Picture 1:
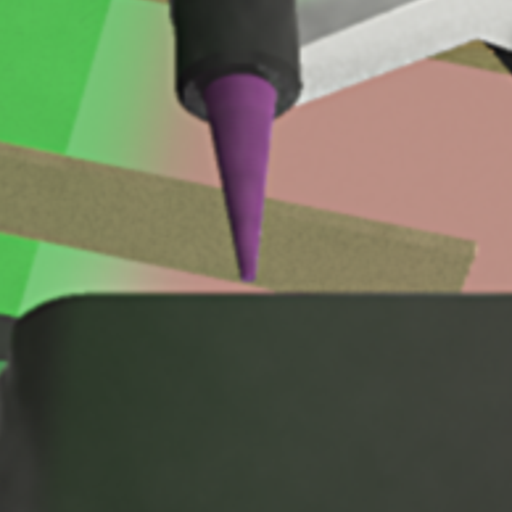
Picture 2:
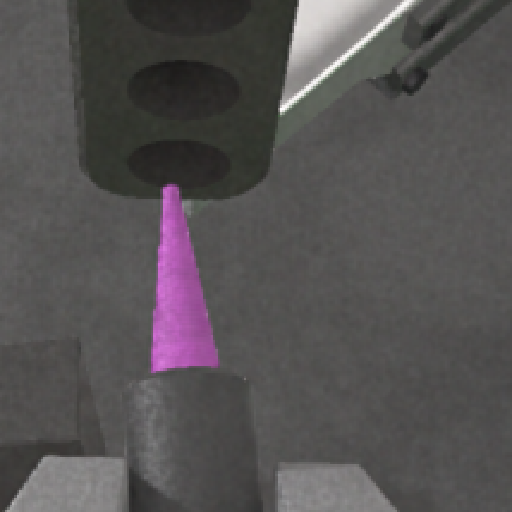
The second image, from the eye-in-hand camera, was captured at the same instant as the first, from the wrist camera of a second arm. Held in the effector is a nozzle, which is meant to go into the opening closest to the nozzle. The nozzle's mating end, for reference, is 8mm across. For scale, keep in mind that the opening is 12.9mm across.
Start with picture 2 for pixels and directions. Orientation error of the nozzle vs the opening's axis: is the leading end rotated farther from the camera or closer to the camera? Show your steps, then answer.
Leading end at [171, 188]
30 mm back along its center line: [190, 445]
If it were straight, that would be at [164, 441]
The difference has a component of 5.4 px farther from the camera
At about 2.87 px/mm, that's 5.4 / 2.87 = 1.9 mm
Its tail end leans asin(1.9 / 30) = 4° that way, so its leading end points closer to the camera
So: Closer
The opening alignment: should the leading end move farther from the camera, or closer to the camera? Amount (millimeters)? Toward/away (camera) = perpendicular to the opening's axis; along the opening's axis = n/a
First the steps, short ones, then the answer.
Picture 2: leading end at [171, 188], opening at [183, 91]
Picture 1: leading end at [247, 278], opening at [301, 351]
Let g be the gap along the axis, d the offset away from picture 2's camera, and s the offset to the right in picture 2
s ≈ -1.1 mm
In picture 2 it looks 11.0 mm out along the axis: 0.85 g + 0.52 d = 11.0
In picture 1 it looks -5.6 mm across the axis (right is positive): -1.0 d = -5.6
Solving: g = 9.5 mm, d = 5.6 mm
So: 5.6 mm closer
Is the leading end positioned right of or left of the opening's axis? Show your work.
Leading end at [171, 188], opening at [183, 91]
Gap along the axis ≈ 9.5 mm
Pushed straight in, it lands at [173, 116]
Its miss has a component of 9.7 px left
Scale that way ≈ 8.73 px/mm
Offset = 9.7 / 8.73 = 1.1 mm
So: Left
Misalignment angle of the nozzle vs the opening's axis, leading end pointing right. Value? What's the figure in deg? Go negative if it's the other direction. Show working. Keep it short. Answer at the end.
Leading end at [171, 188]
30 mm back along its center line: [190, 445]
If it were straight, that would be at [164, 441]
The difference has a component of 27.0 px right
At about 9.43 px/mm, that's 27.0 / 9.43 = 2.9 mm
Its tail end leans asin(2.9 / 30) = 6° that way, so its leading end points left
So: -6
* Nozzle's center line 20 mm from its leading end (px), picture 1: [240, 119]
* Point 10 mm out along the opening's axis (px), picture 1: [302, 268]
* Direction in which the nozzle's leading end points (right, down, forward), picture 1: [0.06, 0.85, -0.52]
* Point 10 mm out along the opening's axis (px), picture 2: [181, 169]
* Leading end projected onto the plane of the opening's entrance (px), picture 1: [245, 356]
